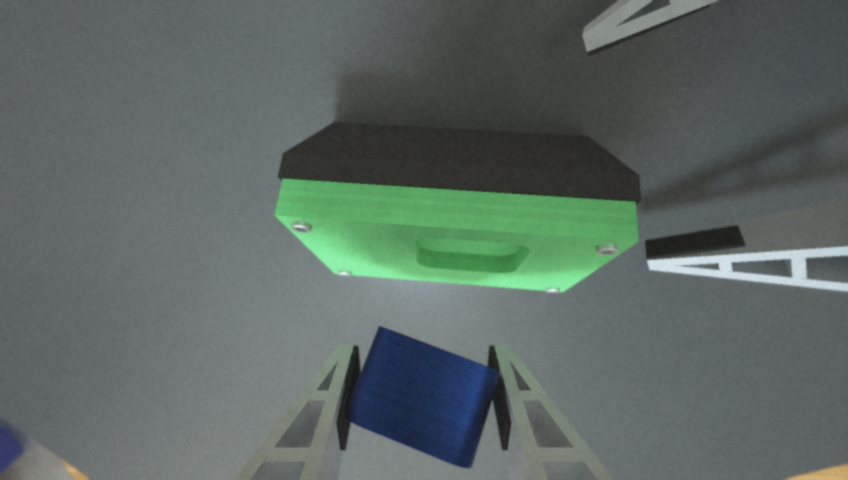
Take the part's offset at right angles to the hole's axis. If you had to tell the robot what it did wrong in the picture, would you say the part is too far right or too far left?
I'd say it's too far left.
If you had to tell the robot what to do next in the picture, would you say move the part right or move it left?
I'd say move it right.
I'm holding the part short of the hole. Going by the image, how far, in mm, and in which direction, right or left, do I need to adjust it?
7 mm, right
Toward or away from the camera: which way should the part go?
Away from the camera
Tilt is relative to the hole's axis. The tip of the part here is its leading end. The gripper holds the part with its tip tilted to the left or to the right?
The tip is tilted to the right.
